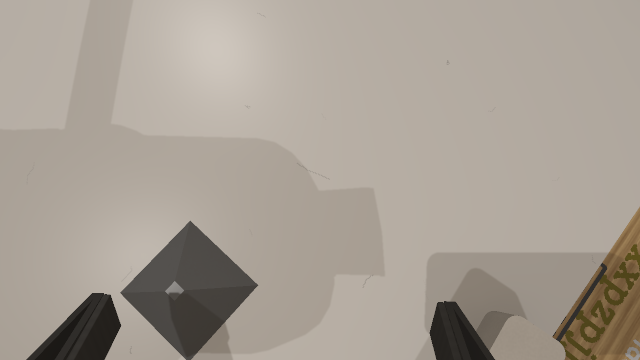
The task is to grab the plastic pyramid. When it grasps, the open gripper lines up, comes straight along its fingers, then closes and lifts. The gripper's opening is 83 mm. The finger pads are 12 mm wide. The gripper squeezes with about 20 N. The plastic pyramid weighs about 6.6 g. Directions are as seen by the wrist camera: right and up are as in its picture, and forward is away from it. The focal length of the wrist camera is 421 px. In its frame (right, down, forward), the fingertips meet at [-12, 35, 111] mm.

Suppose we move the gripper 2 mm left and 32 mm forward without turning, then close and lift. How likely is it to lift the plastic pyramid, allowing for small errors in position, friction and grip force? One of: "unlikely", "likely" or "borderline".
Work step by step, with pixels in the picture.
Open fingertips: [156, 279] and [401, 285]
Their height above the table: 7 mm
Way in: a finger hits the plastic pyramid at [153, 305].
Answer: unlikely
